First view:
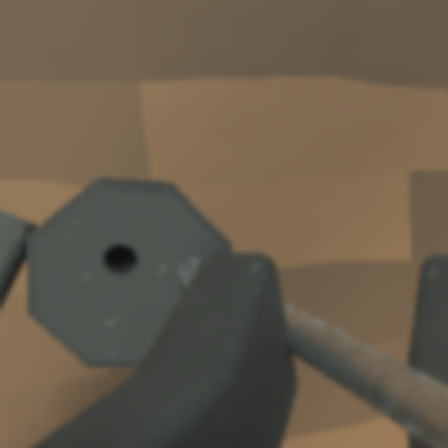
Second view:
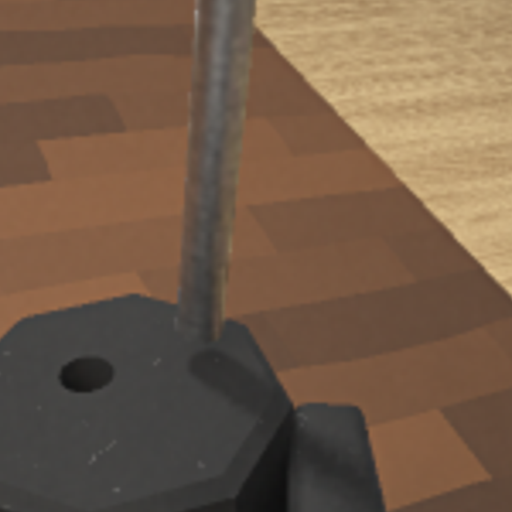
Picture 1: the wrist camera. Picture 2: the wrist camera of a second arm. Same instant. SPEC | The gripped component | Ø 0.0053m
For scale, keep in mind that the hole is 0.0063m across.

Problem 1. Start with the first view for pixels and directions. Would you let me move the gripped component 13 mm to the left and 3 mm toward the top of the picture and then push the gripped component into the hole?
Not yet. Tilt the gripped component's rear end 8 degrees to the left, pivoting on its tip. Then make that move, and push it straight in.

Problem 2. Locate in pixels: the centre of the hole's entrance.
(120, 259)

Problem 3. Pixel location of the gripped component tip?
(192, 271)

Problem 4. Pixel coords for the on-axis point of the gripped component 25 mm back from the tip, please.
(219, 286)

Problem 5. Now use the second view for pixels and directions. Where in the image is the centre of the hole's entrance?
(86, 374)

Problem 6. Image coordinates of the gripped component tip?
(199, 328)

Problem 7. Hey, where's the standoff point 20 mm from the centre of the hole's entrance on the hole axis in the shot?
(57, 220)

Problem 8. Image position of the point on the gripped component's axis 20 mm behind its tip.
(213, 164)

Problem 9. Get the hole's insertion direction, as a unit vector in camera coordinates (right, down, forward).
[-0.02, 0.70, 0.71]

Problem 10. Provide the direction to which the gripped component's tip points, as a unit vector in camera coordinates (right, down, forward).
[-0.14, 0.74, 0.66]

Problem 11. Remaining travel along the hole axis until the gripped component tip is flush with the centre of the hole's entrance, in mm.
4 mm

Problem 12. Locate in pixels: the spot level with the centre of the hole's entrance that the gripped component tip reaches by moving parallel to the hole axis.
(201, 355)

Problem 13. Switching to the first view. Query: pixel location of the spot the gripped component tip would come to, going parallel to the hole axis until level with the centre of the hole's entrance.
(192, 269)
